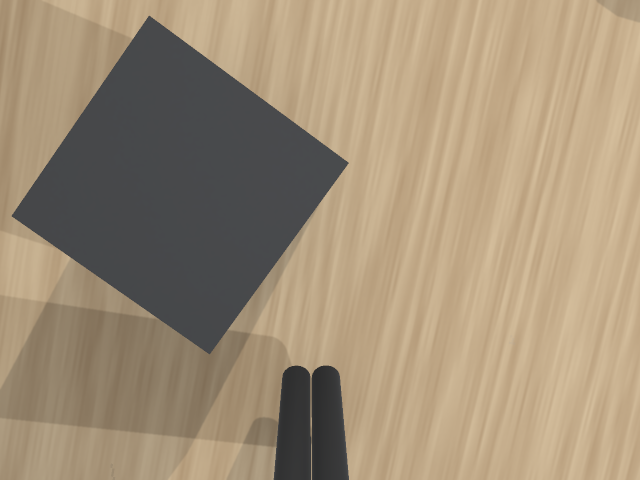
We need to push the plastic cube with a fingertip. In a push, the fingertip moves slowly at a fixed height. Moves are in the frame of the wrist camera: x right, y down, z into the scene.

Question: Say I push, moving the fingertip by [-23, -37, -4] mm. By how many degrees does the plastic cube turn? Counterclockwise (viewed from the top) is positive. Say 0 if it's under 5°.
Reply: -37

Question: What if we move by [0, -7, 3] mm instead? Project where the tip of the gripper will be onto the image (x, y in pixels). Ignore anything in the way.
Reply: [311, 372]
